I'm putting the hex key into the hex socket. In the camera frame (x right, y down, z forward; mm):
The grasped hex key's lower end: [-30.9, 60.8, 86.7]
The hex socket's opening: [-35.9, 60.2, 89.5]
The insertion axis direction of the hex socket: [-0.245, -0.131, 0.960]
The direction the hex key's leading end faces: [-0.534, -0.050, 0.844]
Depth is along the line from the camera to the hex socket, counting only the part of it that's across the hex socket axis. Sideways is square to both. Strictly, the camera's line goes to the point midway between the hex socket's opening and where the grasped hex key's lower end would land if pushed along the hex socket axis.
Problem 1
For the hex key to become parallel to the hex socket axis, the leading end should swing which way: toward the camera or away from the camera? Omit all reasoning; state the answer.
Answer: toward

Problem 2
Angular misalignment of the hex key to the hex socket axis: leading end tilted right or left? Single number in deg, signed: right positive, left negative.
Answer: -17

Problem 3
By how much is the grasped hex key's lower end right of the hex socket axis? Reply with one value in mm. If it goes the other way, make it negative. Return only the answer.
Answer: 4.1
